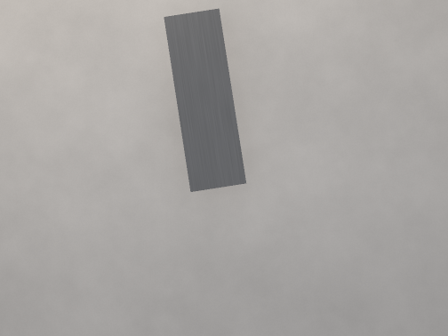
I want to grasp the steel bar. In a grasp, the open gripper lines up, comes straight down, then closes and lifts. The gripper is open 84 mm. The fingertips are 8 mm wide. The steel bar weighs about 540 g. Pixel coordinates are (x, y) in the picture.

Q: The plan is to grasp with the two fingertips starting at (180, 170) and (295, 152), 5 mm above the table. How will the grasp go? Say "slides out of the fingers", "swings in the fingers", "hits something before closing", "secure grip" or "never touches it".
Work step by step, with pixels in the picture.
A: Way in: clear.
The fingers overlap it by 10 mm from their tips.
Width at the pads: 39 mm
Once gripped, the pads press on it about 10° from head-on.
Weight: about 540 g
Center of mass: (205, 101), 46 mm horizontally from the middle of where it's gripped
That's more twist than the pads can resist.
Answer: swings in the fingers
